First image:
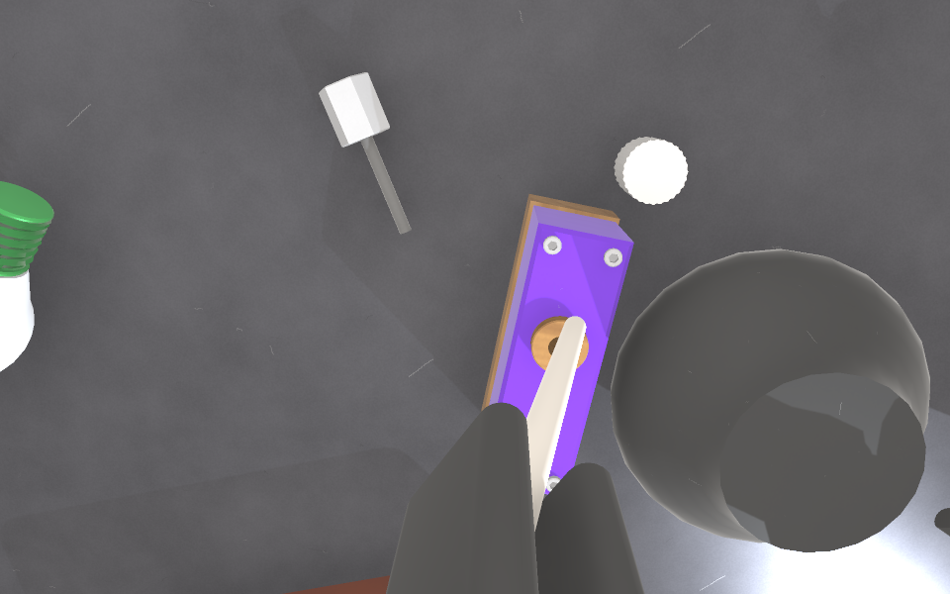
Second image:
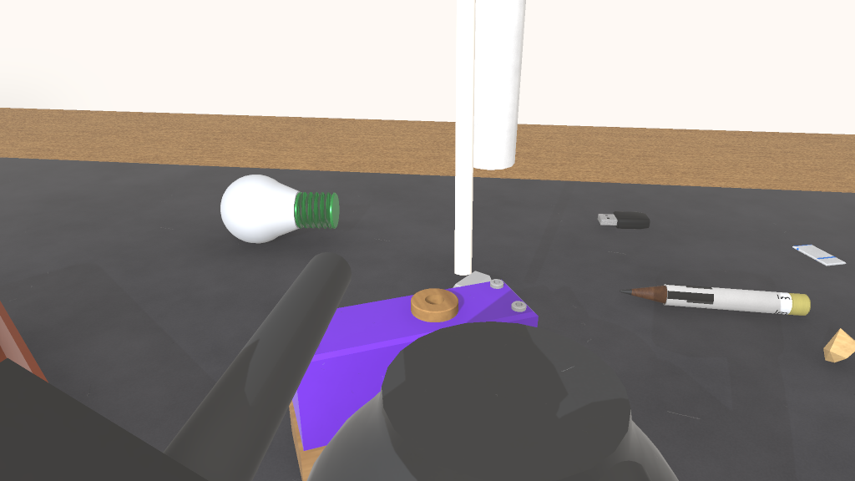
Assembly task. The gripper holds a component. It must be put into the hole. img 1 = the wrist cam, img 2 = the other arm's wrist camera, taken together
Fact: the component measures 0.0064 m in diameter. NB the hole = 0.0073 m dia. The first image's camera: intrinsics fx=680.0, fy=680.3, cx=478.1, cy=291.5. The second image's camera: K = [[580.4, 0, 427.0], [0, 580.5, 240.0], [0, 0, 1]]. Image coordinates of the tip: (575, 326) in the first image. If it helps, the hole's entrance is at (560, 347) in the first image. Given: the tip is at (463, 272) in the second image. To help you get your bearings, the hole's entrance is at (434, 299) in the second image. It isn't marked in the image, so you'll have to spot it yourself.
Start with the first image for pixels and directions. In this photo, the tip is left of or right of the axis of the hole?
Right
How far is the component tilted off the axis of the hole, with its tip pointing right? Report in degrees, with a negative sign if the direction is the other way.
8
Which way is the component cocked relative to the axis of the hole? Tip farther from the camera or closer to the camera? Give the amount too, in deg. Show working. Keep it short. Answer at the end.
Tip at (575, 326)
50 mm back along its center line: (559, 376)
If it were straight, that would be at (597, 398)
The difference has a component of 28.7 px closer to the camera
At about 4.16 px/mm, that's 28.7 / 4.16 = 6.9 mm
Its back end leans asin(6.9 / 50) = 8° that way, so its tip points farther from the camera
Answer: Farther, 8°
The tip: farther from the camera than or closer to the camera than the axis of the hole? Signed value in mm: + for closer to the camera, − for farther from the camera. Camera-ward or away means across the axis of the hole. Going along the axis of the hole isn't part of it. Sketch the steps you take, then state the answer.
The first image: tip at (575, 326), hole at (560, 347)
The second image: tip at (463, 272), hole at (434, 299)
Let g be the gap along the axis, d the offset away from the first image's camera, and s the offset to the right in the first image
s ≈ 6.0 mm
In the first image it looks -5.1 mm out along the axis: 0.35 g + 0.93 d - 0.04 s = -5.1
In the second image it looks 10.0 mm out along the axis: 0.86 g - 0.37 d - 0.34 s = 10.0
Solving: g = 10.1 mm, d = -9.0 mm
Answer: 9.0
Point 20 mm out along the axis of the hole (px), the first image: (565, 372)
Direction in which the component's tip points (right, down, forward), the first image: [0.21, -0.17, 0.96]
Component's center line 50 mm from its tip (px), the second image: (464, 136)
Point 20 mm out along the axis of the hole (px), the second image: (435, 251)
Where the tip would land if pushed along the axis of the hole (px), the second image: (462, 296)
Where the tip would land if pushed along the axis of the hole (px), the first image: (571, 316)
